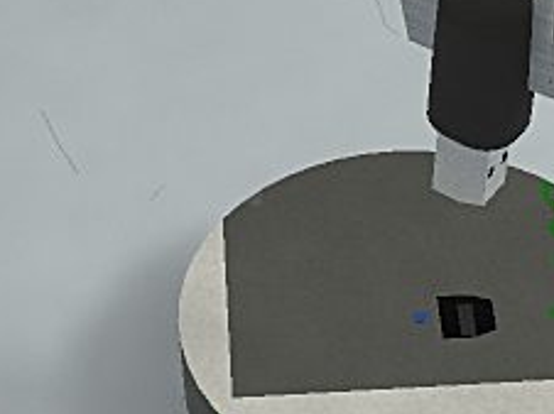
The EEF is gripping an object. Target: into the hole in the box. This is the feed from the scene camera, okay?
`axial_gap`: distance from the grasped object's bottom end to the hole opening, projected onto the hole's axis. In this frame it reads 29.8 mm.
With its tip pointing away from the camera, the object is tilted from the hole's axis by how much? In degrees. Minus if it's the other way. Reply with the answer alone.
3
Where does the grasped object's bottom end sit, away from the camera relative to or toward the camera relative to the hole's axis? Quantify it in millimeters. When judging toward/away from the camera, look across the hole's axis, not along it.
toward, 4 mm
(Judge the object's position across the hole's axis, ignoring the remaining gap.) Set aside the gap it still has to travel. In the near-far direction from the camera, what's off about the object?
It's too near the camera.
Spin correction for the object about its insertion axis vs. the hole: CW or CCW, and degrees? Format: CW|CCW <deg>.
CCW 38
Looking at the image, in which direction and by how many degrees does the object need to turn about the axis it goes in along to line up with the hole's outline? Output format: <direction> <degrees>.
counterclockwise 38
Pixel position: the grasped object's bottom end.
[470, 183]
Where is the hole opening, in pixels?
[467, 316]
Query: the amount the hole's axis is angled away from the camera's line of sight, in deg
45°
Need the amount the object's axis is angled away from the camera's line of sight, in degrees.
45°
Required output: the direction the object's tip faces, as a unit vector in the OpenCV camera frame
[-0.03, 0.63, 0.78]
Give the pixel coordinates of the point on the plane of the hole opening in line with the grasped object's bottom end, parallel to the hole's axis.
[461, 337]
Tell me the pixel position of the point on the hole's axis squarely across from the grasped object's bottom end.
[476, 162]
